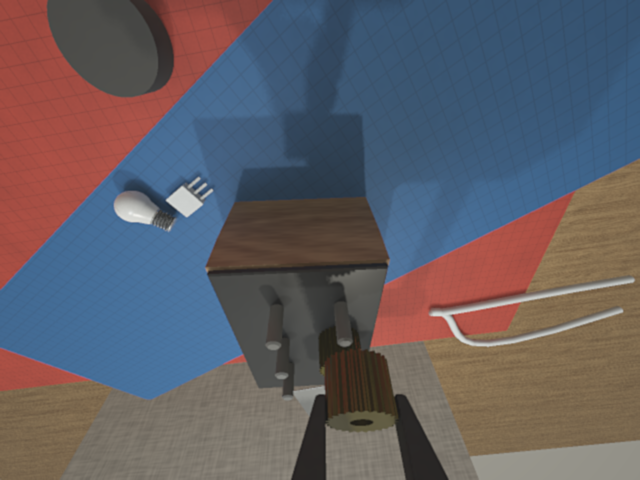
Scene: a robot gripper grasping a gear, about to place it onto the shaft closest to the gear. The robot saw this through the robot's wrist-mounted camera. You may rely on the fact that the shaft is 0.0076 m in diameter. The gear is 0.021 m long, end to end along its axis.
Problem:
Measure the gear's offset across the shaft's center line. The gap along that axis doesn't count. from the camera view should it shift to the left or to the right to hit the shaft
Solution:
to the left

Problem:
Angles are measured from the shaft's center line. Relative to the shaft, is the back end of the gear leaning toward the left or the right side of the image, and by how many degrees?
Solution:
Toward the left side, 2 degrees

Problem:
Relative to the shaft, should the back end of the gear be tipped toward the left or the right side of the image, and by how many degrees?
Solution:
Toward the right side, 2 degrees

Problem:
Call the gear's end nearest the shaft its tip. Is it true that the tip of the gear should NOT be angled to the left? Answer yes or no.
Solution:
no

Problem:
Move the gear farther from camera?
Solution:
Yes

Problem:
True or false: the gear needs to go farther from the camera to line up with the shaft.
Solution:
True
